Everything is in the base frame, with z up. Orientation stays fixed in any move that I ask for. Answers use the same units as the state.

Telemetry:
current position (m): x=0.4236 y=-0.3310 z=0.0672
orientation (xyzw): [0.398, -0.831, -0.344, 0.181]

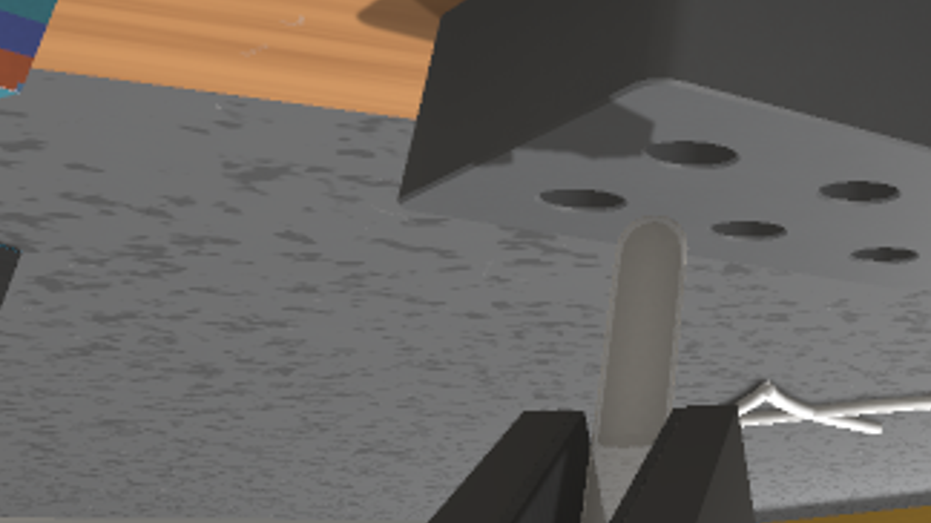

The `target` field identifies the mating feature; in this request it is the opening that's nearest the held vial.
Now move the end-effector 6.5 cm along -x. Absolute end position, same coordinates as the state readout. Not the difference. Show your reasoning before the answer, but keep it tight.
Now at x=0.4236 y=-0.3310 z=0.0672
Move by x=-0.0650 y=0.0000 z=0.0000
x: 0.4236 - 0.0650 = 0.3586
y: -0.3310 + 0.0000 = -0.3310
z: 0.0672 + 0.0000 = 0.0672
So: x=0.3586 y=-0.3310 z=0.0672
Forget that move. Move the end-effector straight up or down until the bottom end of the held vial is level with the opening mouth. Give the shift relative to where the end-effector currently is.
x=0.0000 y=0.0000 z=-0.0089
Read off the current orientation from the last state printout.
[0.398, -0.831, -0.344, 0.181]
